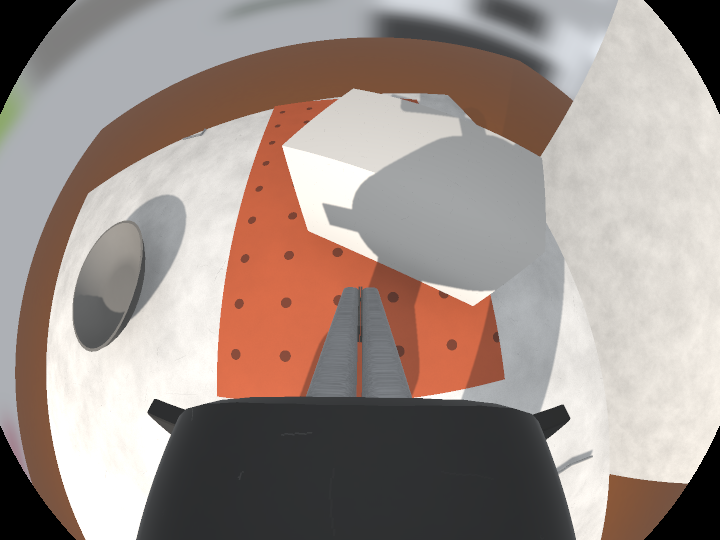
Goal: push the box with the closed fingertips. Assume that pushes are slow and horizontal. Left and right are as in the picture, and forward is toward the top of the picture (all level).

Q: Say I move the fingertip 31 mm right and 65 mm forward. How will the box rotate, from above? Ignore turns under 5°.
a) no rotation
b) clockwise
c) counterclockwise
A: a

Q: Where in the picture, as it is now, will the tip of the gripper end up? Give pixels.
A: (412, 186)

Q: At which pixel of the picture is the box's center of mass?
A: (418, 191)

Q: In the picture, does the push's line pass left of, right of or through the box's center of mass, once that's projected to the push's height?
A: Through it
